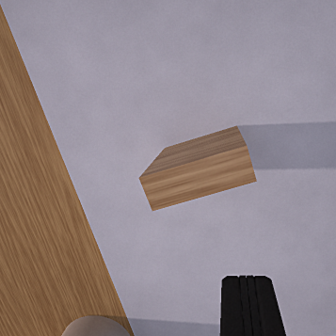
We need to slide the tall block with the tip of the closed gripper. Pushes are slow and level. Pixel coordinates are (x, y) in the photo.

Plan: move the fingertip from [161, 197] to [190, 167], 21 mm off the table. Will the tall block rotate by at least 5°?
Yes.
